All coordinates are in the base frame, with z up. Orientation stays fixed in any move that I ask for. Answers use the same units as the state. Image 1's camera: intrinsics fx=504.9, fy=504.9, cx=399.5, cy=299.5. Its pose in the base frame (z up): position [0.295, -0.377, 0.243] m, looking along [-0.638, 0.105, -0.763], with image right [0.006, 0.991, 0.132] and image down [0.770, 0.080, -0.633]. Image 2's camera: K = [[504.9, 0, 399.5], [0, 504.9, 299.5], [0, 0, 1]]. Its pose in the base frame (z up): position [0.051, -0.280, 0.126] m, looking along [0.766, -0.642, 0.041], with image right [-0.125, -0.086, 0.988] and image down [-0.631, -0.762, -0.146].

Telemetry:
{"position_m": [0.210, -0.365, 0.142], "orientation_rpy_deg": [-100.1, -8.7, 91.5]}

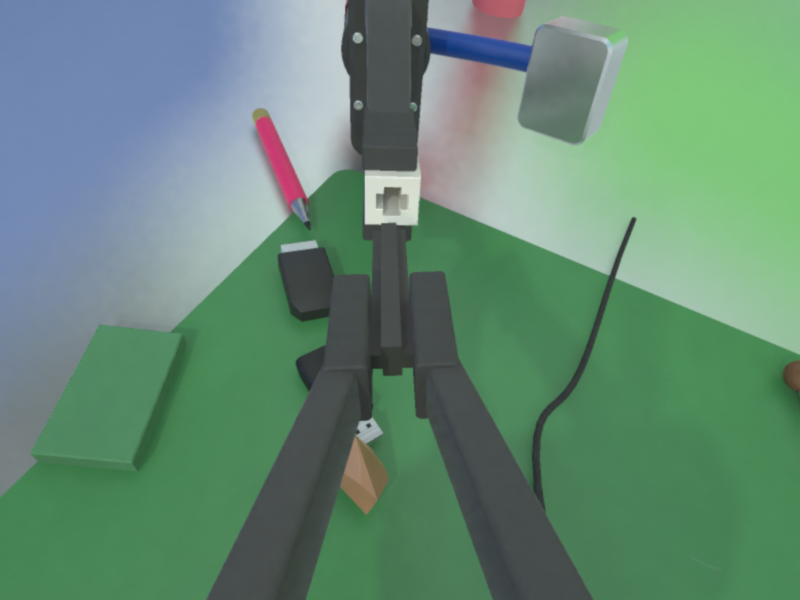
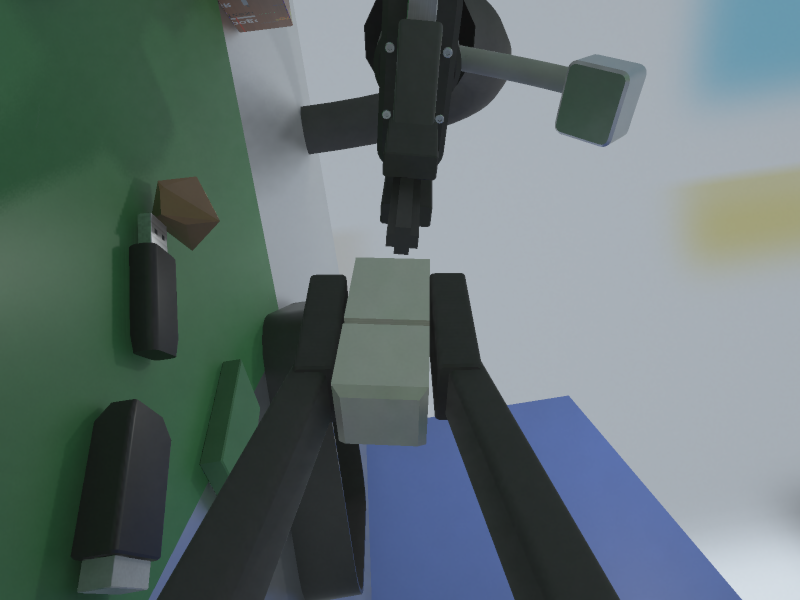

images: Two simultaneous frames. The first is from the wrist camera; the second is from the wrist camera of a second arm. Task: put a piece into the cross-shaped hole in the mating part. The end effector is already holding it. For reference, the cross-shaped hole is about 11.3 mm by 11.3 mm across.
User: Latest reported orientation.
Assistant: [-100.1, -8.7, 91.5]
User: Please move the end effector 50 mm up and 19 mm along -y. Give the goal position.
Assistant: [0.210, -0.384, 0.192]
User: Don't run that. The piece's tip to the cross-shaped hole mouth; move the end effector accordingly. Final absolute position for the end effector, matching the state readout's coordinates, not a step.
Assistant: [0.187, -0.364, 0.137]
